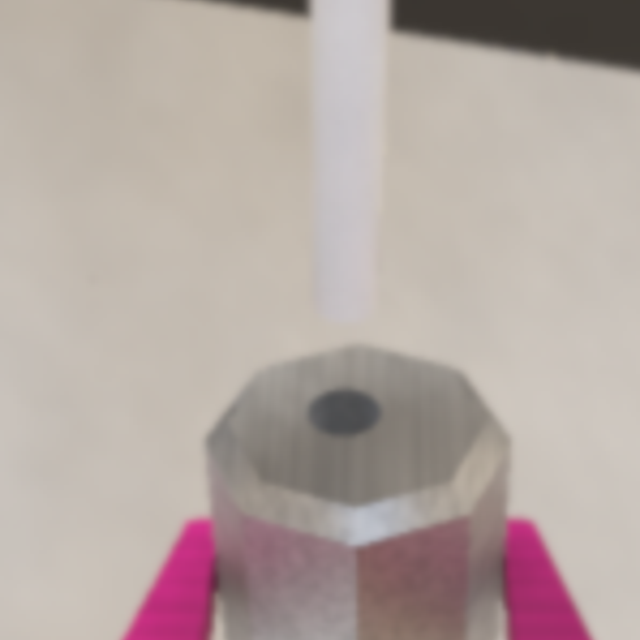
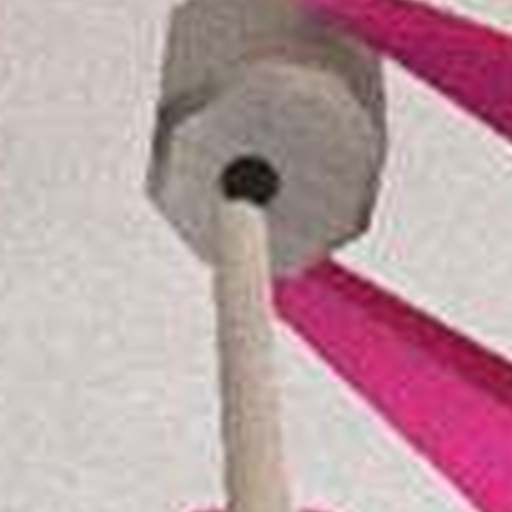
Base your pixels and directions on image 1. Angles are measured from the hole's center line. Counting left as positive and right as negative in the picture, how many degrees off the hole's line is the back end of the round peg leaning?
-1.9°

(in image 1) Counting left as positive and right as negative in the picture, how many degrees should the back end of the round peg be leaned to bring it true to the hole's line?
1.9°

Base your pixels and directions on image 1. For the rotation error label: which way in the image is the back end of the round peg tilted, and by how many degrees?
Right, 1.9°

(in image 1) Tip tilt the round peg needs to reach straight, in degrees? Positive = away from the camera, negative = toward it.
-3.3°

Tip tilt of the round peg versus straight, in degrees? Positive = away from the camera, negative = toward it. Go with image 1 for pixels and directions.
+3.3°

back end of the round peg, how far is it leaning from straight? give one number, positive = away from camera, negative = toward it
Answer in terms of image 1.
-3.3°

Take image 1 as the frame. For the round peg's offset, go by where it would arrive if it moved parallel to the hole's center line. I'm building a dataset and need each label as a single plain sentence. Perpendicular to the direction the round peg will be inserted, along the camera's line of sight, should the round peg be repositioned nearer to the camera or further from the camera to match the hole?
It should be repositioned nearer to the camera.

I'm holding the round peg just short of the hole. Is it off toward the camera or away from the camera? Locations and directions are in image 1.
It's off away from the camera.

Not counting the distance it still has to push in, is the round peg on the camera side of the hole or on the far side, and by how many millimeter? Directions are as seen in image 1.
On the far side, 1.3 mm.
